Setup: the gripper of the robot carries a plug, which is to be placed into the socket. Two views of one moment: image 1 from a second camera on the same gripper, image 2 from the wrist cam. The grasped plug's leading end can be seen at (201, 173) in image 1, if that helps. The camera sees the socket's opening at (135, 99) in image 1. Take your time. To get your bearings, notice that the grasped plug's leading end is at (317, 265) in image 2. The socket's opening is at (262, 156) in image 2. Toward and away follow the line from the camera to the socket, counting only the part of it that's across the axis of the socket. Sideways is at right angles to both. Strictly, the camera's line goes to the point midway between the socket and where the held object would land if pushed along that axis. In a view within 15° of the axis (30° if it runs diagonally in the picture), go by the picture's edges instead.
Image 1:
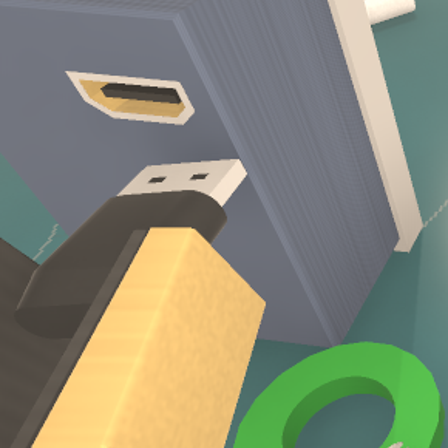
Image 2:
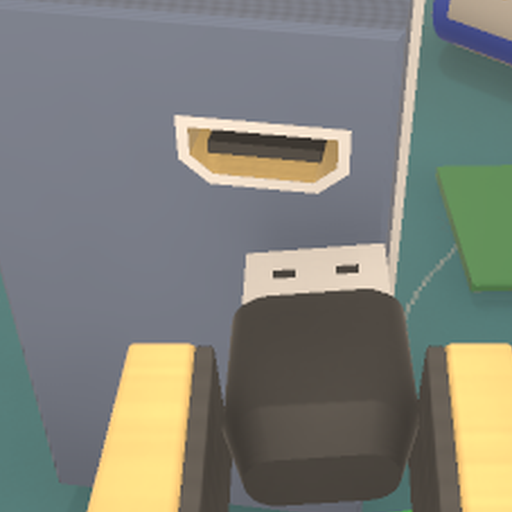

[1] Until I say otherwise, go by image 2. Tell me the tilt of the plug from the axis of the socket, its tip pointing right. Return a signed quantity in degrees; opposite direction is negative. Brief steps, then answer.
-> Tip at (317, 265)
20 mm back along its center line: (320, 400)
If it were straight, that would be at (286, 408)
The difference has a component of 29.9 px right
At about 11.59 px/mm, that's 29.9 / 11.59 = 2.6 mm
Its back end leans asin(2.6 / 20) = 7° that way, so its tip points left
Final answer: -7
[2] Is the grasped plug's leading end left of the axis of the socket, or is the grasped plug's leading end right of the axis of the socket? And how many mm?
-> right, 8.0 mm
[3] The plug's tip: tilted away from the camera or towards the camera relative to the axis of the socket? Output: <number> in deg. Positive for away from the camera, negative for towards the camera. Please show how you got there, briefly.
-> Tip at (317, 265)
20 mm back along its center line: (320, 400)
If it were straight, that would be at (286, 408)
The difference has a component of 13.8 px towards the camera
At about 7.85 px/mm, that's 13.8 / 7.85 = 1.8 mm
Its back end leans asin(1.8 / 20) = 5° that way, so its tip points away from the camera
Final answer: 5
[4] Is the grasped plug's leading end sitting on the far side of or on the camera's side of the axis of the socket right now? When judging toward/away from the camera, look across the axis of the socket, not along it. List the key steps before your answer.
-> Image 2: tip at (317, 265), socket at (262, 156)
Image 1: tip at (201, 173), socket at (135, 99)
Let g be the gap along the axis, d the offset away from image 2's camera, and s the offset to the right in image 2
s ≈ 8.0 mm
In image 2 it looks 8.6 mm out along the axis: 0.55 g + 0.83 d - 0.07 s = 8.6
In image 1 it looks 2.1 mm out along the axis: 0.81 g + 0.41 d - 0.42 s = 2.1
Solving: g = 1.7 mm, d = 9.9 mm
Final answer: far side
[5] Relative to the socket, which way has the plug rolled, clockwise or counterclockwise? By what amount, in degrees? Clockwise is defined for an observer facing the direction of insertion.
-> counterclockwise, 6°
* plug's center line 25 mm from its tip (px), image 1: (94, 295)
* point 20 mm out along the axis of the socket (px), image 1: (15, 190)
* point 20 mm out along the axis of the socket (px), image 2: (218, 289)
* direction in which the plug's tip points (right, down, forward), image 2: [-0.02, -0.63, 0.77]
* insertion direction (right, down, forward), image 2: [0.13, -0.67, 0.73]
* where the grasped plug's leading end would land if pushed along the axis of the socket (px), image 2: (319, 255)
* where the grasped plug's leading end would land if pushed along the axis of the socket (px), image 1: (208, 167)
